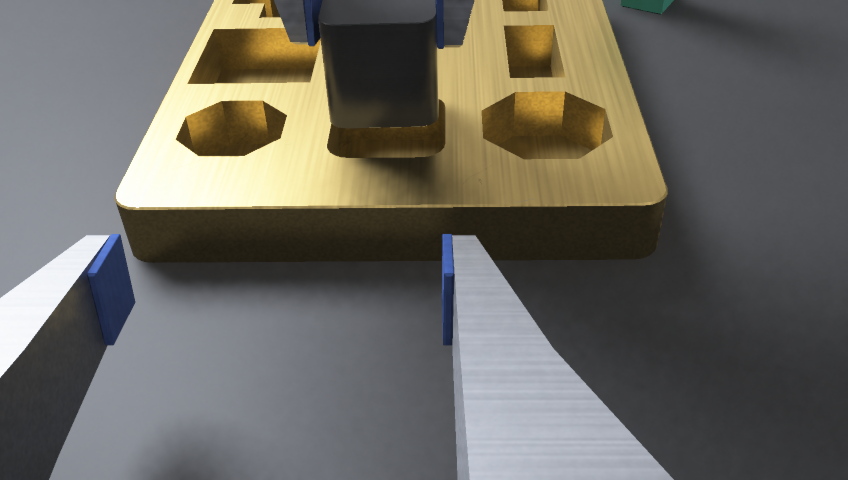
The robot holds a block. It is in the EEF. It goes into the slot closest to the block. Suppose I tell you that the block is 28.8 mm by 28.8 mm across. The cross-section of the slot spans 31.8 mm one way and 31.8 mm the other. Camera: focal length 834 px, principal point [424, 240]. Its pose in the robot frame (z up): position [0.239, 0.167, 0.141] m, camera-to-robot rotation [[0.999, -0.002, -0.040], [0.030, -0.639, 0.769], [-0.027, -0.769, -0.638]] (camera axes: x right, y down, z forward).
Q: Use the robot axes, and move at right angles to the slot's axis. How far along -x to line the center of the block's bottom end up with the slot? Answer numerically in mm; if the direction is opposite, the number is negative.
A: -0.4

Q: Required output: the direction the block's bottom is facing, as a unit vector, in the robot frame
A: [0.00, 0.00, -1.00]

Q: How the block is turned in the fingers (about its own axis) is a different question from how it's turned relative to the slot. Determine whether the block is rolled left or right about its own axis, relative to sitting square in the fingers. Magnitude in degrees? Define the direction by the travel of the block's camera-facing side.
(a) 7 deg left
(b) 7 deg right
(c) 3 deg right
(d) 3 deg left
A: b

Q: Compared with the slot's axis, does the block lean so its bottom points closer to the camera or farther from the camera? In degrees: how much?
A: 0 deg

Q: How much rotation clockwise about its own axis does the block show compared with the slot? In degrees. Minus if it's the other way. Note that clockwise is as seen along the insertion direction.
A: -1

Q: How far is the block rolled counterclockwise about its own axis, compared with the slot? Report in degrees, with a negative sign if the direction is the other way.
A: 1

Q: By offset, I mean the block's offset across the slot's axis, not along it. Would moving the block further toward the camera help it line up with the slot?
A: Yes

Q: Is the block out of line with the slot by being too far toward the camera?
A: No

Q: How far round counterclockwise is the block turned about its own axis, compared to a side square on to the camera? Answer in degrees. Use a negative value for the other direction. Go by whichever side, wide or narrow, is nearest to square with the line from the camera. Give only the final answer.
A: -4

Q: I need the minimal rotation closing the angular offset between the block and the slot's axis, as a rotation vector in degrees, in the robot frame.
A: [0, 0, 0]
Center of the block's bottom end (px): [385, 99]
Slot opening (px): [387, 125]
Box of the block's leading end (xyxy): [328, 73, 438, 129]
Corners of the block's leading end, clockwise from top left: [336, 75], [437, 73], [438, 126], [328, 129]
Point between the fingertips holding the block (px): [381, 37]
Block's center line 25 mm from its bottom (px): [379, 13]
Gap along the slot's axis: 7.1 mm
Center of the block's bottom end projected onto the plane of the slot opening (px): [386, 122]
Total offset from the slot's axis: 1.7 mm
